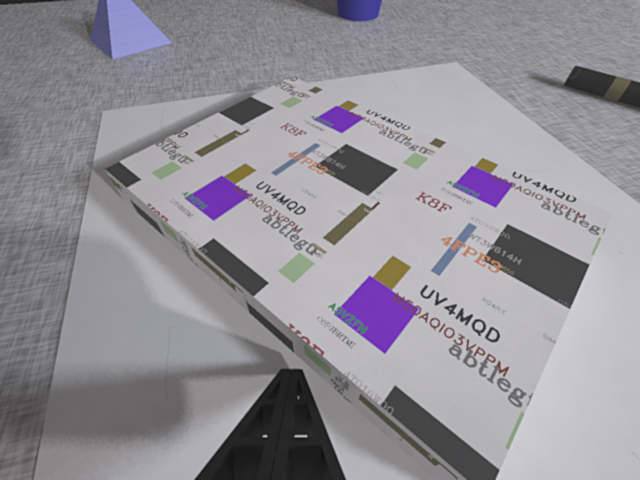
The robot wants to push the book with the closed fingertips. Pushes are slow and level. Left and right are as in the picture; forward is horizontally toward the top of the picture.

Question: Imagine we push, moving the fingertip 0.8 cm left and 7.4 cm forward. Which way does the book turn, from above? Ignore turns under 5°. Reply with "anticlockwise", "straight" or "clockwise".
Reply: clockwise
